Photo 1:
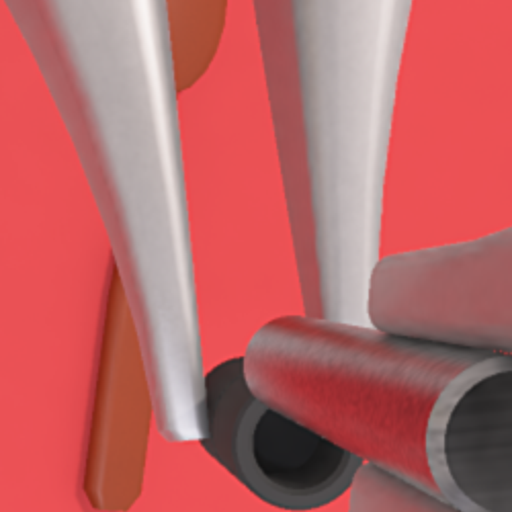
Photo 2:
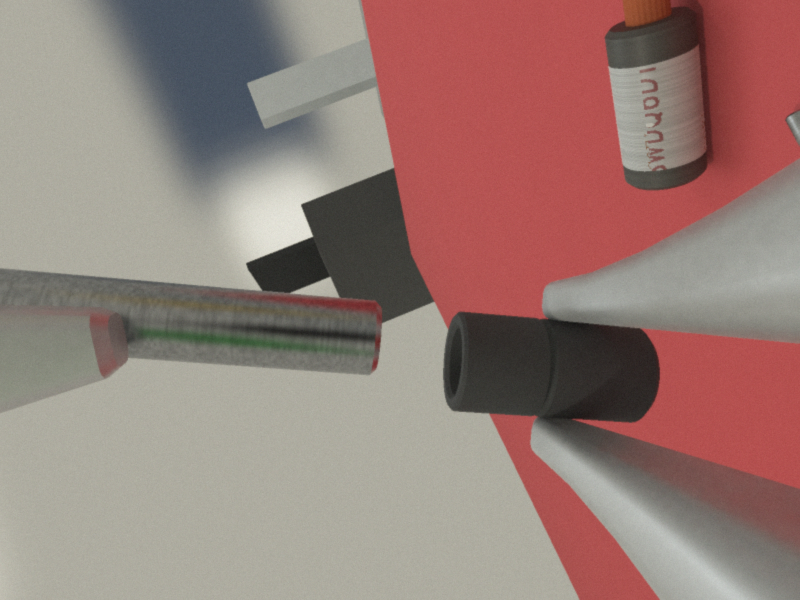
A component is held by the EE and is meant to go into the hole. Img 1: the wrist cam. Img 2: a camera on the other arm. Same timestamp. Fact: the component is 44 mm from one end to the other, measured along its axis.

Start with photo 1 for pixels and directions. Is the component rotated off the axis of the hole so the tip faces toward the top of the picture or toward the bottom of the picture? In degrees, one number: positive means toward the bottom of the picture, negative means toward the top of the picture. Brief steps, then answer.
Tip at (291, 364)
30 mm back along its center line: (416, 408)
If it were straight, that would be at (417, 408)
The difference has a component of 0.2 px toward the top of the picture
At about 17.59 px/mm, that's 0.2 / 17.59 = 0.0 mm
Its back end leans asin(0.0 / 30) = 0° that way
So: 0
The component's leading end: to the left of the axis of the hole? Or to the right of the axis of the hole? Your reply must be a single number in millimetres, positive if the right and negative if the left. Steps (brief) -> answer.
Tip at (291, 364), hole at (300, 444)
Gap along the axis ≈ 10.2 mm
Pushed straight in, it lands at (263, 354)
Its miss has a component of 37.0 px to the left
Scale that way ≈ 11.2 px/mm
Offset = 37.0 / 11.2 = 3.3 mm
So: -3.3
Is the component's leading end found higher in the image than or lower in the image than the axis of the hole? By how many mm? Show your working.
Tip at (291, 364), hole at (300, 444)
Gap along the axis ≈ 10.2 mm
Pushed straight in, it lands at (263, 354)
Its miss has a component of 89.6 px toward the top of the picture
Scale that way ≈ 11.21 px/mm
Offset = 89.6 / 11.21 = 8.0 mm
So: Higher, 8.0 mm
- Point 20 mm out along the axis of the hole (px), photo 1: (367, 484)
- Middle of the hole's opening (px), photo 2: (453, 360)
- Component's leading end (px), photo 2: (377, 338)
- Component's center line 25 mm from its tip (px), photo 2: (133, 318)
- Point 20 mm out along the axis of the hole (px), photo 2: (287, 348)
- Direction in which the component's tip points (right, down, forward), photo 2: [0.99, 0.09, 0.12]
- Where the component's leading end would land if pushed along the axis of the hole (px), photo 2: (471, 345)
